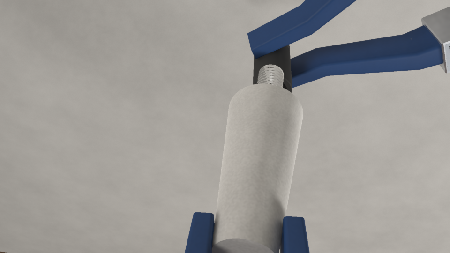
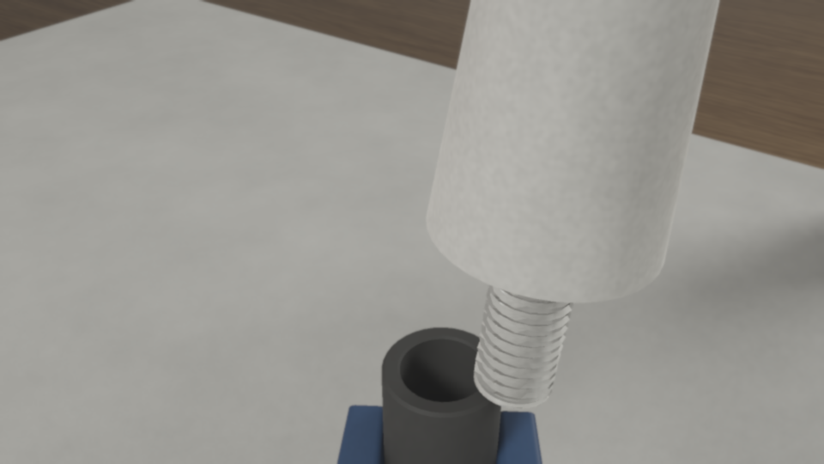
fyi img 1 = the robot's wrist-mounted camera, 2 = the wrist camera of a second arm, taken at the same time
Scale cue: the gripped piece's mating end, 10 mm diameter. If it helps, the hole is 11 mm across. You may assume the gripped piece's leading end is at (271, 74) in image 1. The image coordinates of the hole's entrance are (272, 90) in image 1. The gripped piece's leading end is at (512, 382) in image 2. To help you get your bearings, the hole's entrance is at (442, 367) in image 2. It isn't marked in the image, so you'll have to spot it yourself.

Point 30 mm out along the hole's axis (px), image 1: (273, 147)
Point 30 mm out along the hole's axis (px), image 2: (448, 165)
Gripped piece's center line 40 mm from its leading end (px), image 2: (576, 76)
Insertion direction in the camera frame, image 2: [0.00, 0.81, 0.59]
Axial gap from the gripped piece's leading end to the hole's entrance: 0.6 mm
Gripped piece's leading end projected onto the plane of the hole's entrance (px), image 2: (511, 386)
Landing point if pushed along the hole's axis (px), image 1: (271, 73)
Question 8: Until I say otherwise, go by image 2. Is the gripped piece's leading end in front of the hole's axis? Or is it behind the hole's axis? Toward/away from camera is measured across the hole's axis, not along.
In front
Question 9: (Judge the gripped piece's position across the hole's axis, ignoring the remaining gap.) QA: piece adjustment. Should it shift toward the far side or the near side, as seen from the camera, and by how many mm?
Far side, 2.2 mm
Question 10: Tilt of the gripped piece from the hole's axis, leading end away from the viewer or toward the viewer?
Toward
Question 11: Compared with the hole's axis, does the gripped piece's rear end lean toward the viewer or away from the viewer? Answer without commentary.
Away
